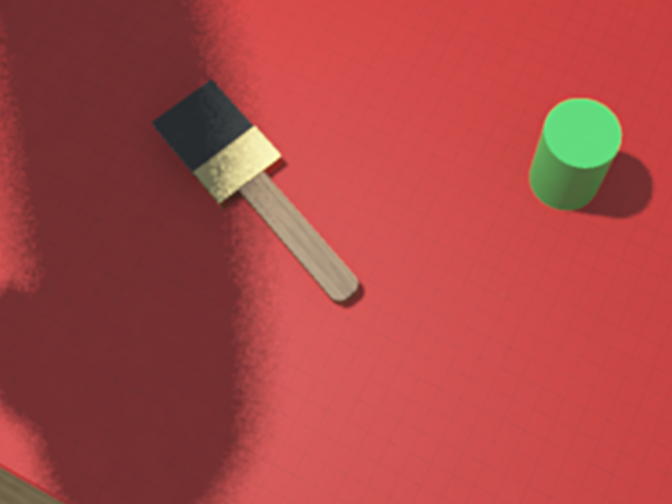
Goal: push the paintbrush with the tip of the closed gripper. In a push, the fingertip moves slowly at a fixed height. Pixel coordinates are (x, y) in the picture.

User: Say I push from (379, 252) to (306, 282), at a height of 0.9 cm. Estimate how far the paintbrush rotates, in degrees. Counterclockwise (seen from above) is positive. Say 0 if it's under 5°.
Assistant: -15

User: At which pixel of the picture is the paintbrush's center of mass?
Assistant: (247, 178)

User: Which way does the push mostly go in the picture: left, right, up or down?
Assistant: left
